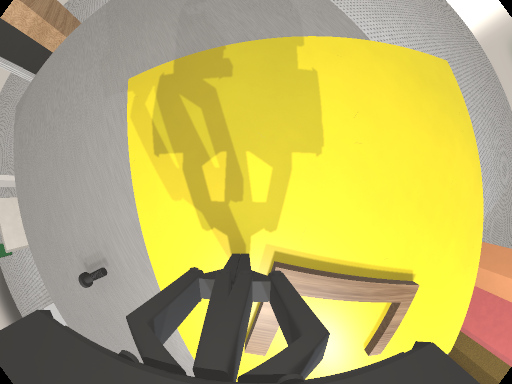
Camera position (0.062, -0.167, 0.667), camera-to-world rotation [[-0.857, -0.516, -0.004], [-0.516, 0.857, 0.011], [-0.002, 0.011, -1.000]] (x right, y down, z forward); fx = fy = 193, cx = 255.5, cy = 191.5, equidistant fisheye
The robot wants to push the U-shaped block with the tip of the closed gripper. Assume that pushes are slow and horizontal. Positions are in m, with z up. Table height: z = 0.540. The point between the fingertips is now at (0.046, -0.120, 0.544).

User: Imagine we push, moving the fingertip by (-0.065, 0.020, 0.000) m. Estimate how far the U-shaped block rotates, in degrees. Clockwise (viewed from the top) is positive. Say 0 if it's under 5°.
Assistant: -13

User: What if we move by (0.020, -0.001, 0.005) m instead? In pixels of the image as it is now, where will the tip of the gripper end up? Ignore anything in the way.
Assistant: (214, 246)

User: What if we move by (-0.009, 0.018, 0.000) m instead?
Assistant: (239, 287)
